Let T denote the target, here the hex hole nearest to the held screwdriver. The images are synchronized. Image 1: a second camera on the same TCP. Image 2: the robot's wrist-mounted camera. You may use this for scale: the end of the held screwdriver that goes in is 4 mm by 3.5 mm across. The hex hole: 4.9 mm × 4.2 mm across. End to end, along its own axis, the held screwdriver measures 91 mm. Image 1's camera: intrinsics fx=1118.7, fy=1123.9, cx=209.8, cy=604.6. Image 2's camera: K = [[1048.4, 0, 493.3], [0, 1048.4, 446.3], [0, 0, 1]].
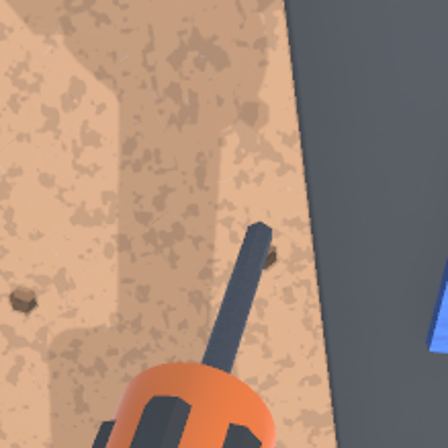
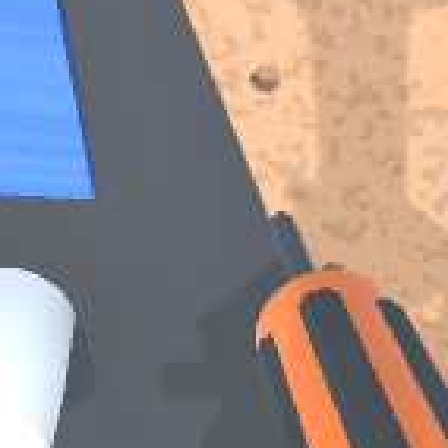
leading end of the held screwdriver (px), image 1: [260, 232]
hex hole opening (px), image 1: [263, 256]
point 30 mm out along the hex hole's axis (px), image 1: [278, 341]
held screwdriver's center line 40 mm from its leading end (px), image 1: [197, 423]
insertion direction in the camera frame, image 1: [-0.04, -0.64, 0.76]
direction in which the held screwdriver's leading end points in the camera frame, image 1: [0.22, -0.78, 0.59]
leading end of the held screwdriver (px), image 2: [281, 221]
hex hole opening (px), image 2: [265, 81]
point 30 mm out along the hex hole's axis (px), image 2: [249, 184]
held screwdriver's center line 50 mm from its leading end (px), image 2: [342, 371]
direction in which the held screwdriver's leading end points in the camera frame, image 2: [-0.31, -0.55, 0.77]
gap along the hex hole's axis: 21.8 mm
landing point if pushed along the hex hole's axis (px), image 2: [290, 147]
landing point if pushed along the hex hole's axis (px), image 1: [250, 178]
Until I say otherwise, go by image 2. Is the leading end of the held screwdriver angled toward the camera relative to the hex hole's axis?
no
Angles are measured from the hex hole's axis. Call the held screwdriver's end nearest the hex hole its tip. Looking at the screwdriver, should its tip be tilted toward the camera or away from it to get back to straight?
toward
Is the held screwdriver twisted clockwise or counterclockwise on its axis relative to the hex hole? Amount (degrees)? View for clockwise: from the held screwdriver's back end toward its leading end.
clockwise, 9 deg
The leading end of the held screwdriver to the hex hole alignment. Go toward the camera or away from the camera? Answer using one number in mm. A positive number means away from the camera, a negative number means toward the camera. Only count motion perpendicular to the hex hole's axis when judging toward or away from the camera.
-11.8
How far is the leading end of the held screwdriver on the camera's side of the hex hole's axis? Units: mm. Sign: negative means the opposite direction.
-11.8
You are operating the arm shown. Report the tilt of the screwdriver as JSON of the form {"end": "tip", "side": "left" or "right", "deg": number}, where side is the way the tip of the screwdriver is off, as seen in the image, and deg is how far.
{"end": "tip", "side": "left", "deg": 11}
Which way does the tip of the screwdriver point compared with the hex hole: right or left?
Left
